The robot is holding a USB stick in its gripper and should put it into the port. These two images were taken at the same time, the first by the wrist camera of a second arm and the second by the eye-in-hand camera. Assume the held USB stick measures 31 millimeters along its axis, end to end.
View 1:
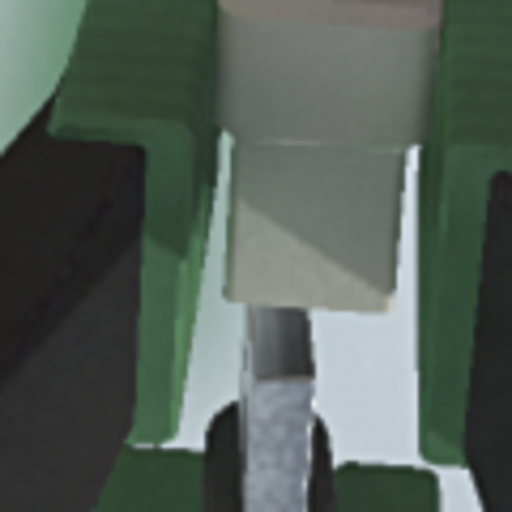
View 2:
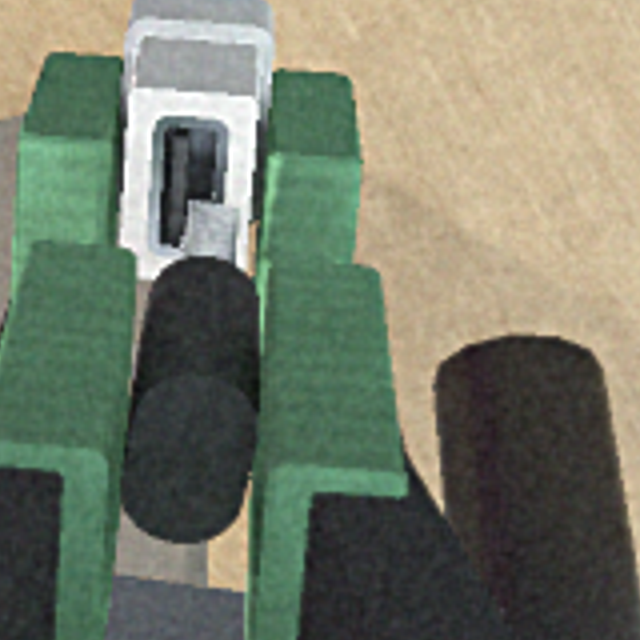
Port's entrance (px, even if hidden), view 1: x=314, y=222
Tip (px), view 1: x=280, y=320
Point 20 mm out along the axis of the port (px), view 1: x=297, y=449
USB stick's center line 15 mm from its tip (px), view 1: x=267, y=493
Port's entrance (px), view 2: x=187, y=188
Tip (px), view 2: x=202, y=260
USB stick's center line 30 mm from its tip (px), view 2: x=189, y=456
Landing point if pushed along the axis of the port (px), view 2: x=204, y=233
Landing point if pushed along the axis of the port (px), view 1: x=284, y=259
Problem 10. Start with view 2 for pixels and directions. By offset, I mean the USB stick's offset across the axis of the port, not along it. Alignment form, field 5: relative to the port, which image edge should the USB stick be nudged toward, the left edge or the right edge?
Left edge
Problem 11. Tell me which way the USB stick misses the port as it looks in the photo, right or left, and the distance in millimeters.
Right, 2 millimeters
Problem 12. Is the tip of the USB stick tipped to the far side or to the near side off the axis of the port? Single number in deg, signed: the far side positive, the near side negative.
0.0
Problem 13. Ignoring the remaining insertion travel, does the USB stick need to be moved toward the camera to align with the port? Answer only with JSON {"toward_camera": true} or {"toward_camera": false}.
{"toward_camera": true}
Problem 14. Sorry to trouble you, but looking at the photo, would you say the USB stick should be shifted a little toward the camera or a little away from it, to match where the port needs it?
toward
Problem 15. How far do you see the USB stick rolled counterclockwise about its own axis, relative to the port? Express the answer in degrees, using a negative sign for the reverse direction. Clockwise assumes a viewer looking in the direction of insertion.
-6.9
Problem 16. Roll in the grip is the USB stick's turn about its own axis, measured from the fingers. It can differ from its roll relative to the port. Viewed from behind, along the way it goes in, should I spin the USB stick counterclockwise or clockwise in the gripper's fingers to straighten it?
counterclockwise
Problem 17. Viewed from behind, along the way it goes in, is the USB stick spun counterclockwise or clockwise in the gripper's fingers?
clockwise
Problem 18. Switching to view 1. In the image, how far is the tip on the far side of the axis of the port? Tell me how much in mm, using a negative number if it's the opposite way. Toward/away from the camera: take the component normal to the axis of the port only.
-5
